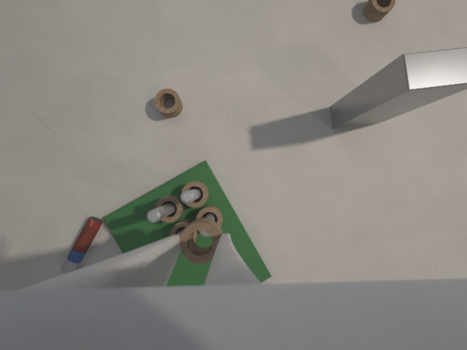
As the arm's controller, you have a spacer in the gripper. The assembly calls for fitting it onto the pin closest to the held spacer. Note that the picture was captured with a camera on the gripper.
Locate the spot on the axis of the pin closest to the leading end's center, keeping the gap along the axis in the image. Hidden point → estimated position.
[204, 234]
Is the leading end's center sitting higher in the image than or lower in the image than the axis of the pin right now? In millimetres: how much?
0.7 mm lower
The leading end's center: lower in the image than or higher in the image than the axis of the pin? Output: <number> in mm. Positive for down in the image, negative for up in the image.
0.7
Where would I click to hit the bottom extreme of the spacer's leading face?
[204, 254]
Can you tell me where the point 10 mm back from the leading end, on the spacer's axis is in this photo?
[201, 241]
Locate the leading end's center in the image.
[204, 236]
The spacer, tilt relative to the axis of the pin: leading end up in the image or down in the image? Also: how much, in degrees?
2° up
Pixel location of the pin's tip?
[205, 230]
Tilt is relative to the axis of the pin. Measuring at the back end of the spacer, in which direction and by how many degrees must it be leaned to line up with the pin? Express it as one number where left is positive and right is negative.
-5°
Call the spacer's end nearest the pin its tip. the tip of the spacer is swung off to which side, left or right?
right
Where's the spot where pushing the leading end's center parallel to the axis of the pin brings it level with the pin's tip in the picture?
[205, 231]
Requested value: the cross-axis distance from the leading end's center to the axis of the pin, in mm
0.7
